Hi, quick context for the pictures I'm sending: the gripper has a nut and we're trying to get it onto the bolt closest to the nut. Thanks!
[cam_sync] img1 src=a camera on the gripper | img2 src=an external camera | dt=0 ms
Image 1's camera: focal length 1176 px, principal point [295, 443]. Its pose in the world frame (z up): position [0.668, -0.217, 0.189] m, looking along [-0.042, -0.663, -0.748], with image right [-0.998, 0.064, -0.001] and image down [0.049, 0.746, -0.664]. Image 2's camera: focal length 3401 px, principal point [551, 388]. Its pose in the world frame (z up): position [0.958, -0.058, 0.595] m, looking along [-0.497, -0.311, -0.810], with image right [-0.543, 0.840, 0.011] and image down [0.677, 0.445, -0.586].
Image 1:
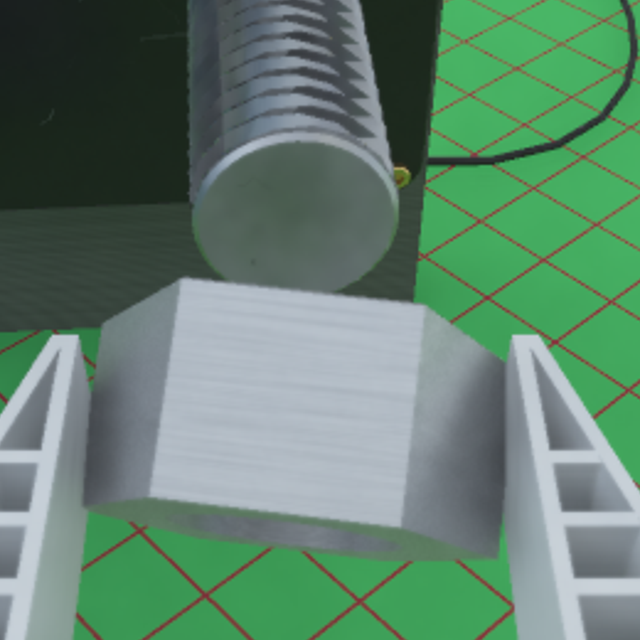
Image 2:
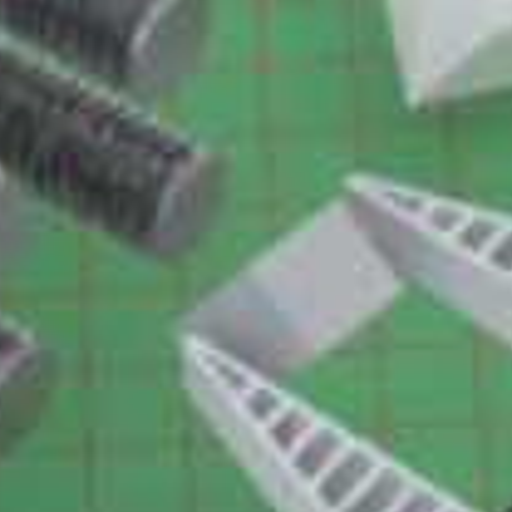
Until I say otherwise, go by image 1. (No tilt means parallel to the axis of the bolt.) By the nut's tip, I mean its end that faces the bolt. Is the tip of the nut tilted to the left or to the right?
The tip is tilted to the right.

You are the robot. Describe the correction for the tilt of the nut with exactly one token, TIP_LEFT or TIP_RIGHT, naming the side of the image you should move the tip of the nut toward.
TIP_LEFT

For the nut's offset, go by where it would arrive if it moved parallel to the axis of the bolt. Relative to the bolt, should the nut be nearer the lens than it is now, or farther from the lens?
Nearer

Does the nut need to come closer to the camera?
Yes.

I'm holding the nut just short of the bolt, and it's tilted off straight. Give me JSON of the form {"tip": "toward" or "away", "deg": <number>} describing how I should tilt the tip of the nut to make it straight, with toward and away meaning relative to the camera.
{"tip": "away", "deg": 31.2}

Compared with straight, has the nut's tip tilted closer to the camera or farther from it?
Closer to the camera.
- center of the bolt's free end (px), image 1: [296, 224]
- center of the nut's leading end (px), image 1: [307, 344]
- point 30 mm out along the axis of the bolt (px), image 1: [317, 424]
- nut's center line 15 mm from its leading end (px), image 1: [290, 482]
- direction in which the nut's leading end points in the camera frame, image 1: [0.13, -0.98, 0.17]
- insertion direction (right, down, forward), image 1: [-0.06, -0.75, 0.66]
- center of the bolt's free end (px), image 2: [194, 210]
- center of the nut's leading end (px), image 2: [257, 259]
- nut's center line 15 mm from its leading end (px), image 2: [306, 324]
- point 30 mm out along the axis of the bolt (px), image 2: [328, 281]
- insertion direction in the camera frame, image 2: [-0.84, -0.45, 0.31]
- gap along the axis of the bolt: 13.6 mm
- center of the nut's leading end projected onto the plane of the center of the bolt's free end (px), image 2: [197, 227]
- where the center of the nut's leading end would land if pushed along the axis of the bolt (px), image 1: [299, 261]

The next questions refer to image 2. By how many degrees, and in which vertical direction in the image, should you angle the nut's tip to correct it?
25.1° down
